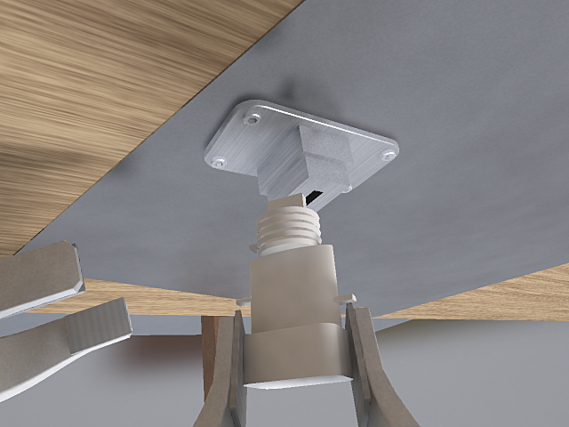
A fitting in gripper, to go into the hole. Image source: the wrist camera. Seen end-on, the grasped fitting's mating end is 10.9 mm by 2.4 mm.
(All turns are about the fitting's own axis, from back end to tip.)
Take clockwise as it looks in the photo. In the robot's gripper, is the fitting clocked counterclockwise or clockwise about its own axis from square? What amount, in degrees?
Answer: Counterclockwise, 22°
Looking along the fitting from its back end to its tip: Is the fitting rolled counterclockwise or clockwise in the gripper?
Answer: Counterclockwise
